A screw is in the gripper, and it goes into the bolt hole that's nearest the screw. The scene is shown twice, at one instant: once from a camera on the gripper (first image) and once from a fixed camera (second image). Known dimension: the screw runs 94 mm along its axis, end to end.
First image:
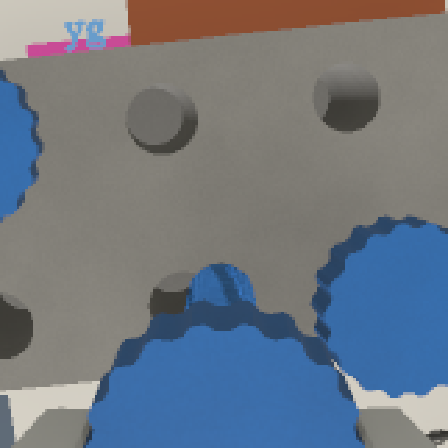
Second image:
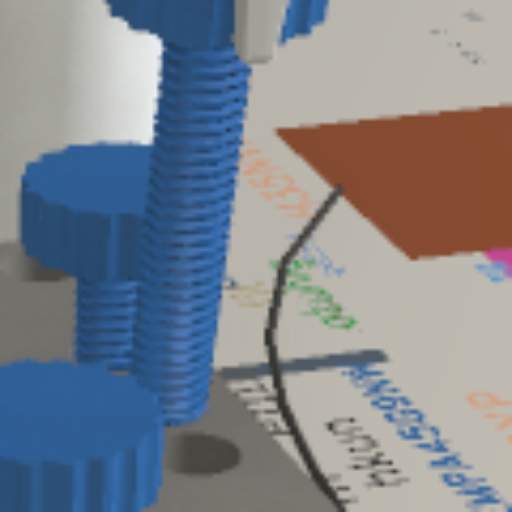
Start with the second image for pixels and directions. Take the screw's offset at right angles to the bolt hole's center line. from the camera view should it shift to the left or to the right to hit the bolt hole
to the right
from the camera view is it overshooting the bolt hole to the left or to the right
to the left
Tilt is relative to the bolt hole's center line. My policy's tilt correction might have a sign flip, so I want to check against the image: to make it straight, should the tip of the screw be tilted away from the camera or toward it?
The tip should be tilted toward the camera.
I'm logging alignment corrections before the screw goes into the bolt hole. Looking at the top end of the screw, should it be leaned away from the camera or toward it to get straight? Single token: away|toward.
away
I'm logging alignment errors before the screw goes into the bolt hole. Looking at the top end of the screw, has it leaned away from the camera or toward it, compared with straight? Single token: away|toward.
toward
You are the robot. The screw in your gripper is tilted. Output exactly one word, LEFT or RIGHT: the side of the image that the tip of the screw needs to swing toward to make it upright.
RIGHT
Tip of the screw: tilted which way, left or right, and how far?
3° to the left
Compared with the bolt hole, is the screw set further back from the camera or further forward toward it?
Further back
